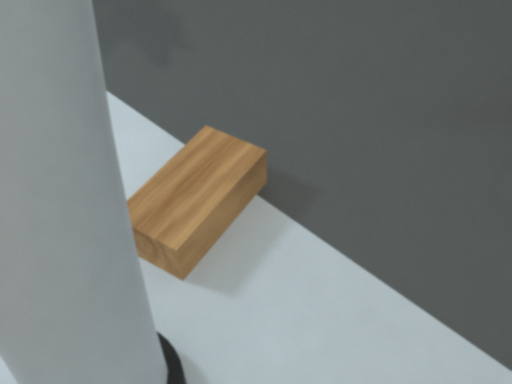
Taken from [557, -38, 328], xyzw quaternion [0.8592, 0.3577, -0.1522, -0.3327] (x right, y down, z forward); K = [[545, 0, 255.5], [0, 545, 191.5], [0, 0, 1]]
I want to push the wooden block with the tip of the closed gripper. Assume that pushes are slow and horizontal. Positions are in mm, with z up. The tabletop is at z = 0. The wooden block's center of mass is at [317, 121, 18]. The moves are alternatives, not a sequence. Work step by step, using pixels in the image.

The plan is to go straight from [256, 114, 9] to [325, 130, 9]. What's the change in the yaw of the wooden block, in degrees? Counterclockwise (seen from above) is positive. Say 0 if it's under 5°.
Center of mass: [195, 197]
Path: [142, 171] to [212, 204]
Looking along the push, its line passes 7 mm left of the center of mass.
Pushing on the left turns it clockwise.
Answer: -29

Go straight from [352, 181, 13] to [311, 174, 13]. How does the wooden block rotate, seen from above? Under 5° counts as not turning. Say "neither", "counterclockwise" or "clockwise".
Center of mass: [195, 197]
Path: [282, 186] to [240, 165]
Looking along the push, its line passes 53 mm right of the center of mass.
Pushing on the right turns it counterclockwise.
Answer: counterclockwise

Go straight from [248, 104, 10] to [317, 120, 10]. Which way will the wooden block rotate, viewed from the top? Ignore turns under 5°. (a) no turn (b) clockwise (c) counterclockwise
Center of mass: [195, 197]
Path: [127, 171] to [196, 205]
Looking along the push, its line passes 1 mm right of the center of mass.
That leaves almost no lever to turn it.
Answer: a

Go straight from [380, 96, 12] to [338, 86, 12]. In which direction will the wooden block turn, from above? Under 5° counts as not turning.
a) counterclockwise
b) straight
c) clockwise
Center of mass: [195, 197]
Path: [226, 270] to [178, 244]
Looking along the push, its line passes 39 mm left of the center of mass.
Pushing on the left turns it clockwise.
Answer: c
